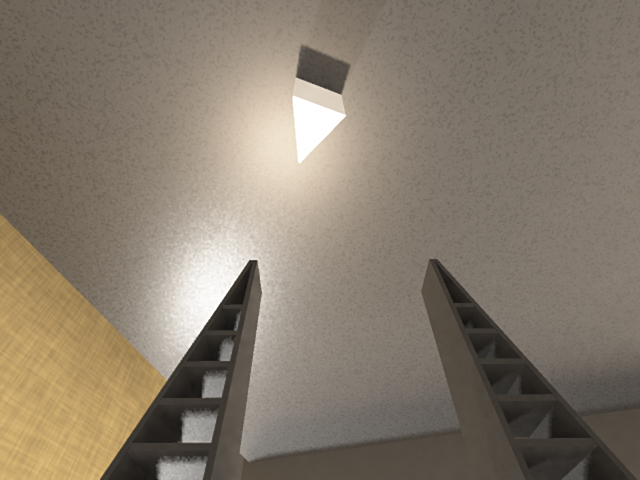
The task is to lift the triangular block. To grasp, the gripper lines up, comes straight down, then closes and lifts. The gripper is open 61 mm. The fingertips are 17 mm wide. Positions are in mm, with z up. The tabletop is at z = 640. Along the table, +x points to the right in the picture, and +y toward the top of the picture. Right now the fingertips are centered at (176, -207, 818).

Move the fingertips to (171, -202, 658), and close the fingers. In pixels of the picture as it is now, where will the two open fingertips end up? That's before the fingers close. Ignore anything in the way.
(278, 115) and (364, 115)

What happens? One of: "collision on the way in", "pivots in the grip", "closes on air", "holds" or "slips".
holds
